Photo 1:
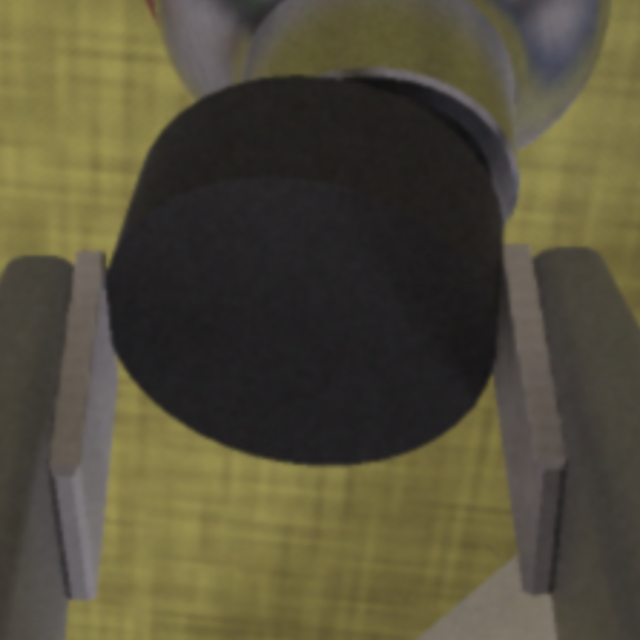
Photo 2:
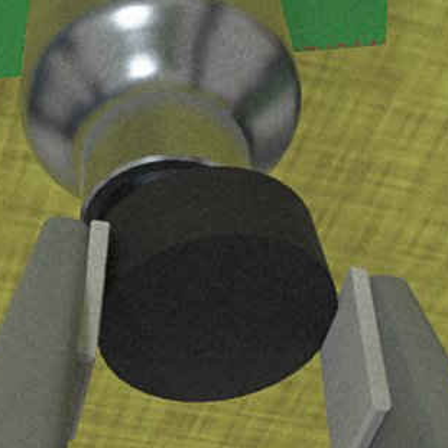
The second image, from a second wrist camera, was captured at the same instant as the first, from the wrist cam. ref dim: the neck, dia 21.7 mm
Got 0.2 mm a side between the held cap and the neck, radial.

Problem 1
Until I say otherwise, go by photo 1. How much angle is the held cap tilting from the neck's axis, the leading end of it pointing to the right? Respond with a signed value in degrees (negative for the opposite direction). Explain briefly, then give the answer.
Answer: Leading end at (318,221)
10 mm back along its center line: (298,318)
If it were straight, that would be at (310,318)
The difference has a component of 11.6 px to the left
At about 14.65 px/mm, that's 11.6 / 14.65 = 0.8 mm
Its back end leans asin(0.8 / 10) = 5° that way, so its leading end points to the right
Answer: 5
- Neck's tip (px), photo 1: (372,187)
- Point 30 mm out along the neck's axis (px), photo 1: (360,511)
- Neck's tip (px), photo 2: (169,226)
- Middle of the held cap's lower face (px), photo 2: (203,251)
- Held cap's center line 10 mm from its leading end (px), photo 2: (216,315)
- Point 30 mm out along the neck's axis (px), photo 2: (183,434)
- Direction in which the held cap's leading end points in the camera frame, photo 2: [-0.14, -0.59, 0.80]
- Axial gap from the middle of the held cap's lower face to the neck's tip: 3.8 mm
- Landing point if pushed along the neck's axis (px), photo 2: (201,230)
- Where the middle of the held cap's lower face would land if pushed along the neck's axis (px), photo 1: (320,187)
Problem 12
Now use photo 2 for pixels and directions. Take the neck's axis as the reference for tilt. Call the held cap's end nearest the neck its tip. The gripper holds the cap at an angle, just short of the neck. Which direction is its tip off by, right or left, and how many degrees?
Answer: Left, 4 degrees
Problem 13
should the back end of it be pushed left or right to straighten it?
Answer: left
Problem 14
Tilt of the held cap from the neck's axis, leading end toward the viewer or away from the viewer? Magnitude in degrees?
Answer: Toward, 1 degree
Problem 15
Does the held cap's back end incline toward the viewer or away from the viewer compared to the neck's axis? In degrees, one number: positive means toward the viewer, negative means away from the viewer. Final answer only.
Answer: -1
